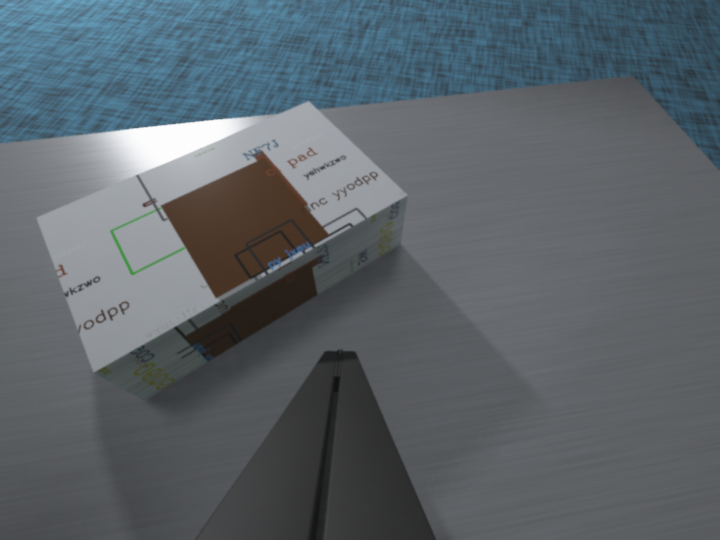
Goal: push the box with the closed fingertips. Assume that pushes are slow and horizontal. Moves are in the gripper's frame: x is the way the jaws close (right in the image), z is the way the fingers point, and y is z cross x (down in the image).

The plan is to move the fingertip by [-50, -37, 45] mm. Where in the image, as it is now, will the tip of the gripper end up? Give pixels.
[249, 246]

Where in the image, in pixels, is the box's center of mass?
[236, 232]

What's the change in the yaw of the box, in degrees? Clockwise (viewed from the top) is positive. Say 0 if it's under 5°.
0

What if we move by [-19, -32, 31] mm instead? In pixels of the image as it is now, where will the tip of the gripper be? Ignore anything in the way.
[304, 265]

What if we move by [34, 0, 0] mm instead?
[418, 358]
